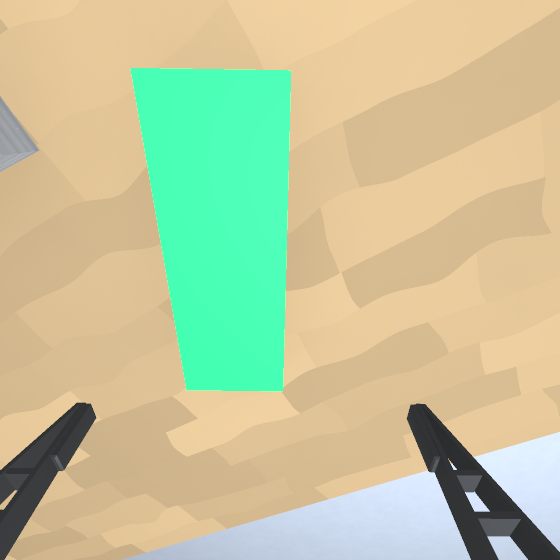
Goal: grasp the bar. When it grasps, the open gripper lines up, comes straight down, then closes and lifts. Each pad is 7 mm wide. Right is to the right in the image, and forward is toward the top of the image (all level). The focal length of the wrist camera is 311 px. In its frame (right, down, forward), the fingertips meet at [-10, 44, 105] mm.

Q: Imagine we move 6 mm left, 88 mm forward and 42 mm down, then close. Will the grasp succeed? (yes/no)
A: yes
